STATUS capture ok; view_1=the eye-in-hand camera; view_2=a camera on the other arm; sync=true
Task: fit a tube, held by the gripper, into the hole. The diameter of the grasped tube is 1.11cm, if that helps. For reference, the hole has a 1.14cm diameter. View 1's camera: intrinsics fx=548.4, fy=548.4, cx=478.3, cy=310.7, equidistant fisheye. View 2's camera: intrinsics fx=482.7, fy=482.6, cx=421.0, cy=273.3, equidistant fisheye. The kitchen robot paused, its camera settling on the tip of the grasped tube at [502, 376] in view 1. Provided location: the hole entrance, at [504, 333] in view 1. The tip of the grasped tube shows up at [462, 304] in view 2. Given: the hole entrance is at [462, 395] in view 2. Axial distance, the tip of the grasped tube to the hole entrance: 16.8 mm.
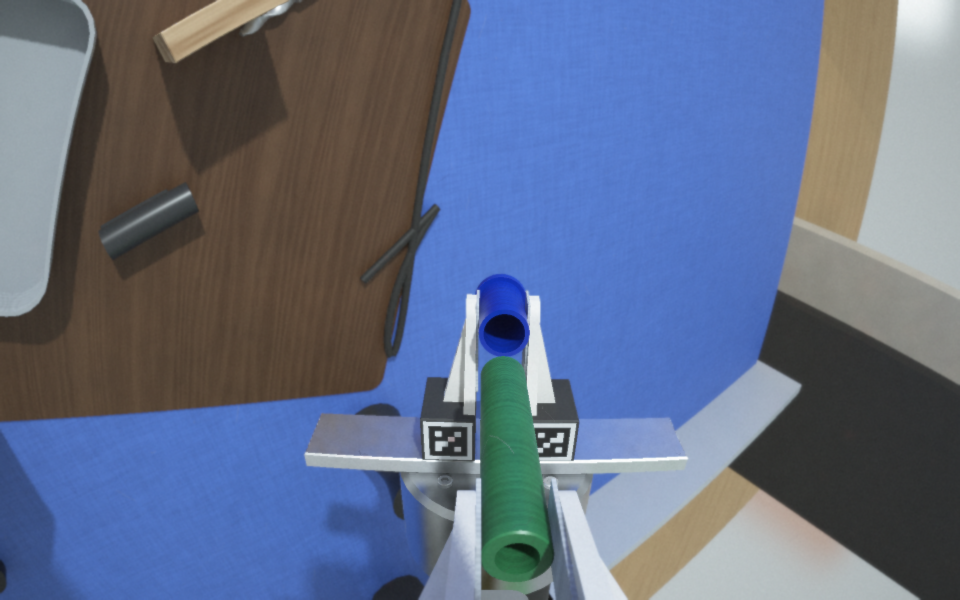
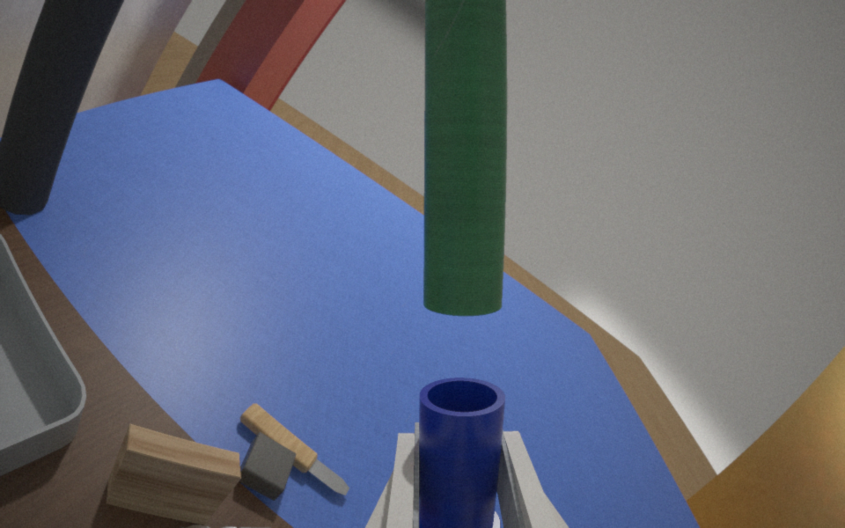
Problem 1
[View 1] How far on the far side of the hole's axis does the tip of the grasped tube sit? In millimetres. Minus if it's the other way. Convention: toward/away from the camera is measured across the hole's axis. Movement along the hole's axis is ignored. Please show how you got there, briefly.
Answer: View 1: tip at [502, 376], hole at [504, 333]
View 2: tip at [462, 304], hole at [462, 395]
Let g be the gap along the axis, d the offset away from view 1's camera, and s the offset to the right in view 1
s ≈ -1.5 mm
In view 1 it looks 10.5 mm out along the axis: 0.37 g + 0.93 d + 0.01 s = 10.5
In view 2 it looks 12.8 mm out along the axis: 0.89 g - 0.44 d + 0.1 s = 12.8
Solving: g = 16.8 mm, d = 4.6 mm
So: 4.6
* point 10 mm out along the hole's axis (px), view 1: [505, 348]
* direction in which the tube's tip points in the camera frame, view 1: [0.00, -0.33, 0.95]
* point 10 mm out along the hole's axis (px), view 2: [464, 337]
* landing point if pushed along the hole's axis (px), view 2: [459, 409]
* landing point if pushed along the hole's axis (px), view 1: [500, 350]
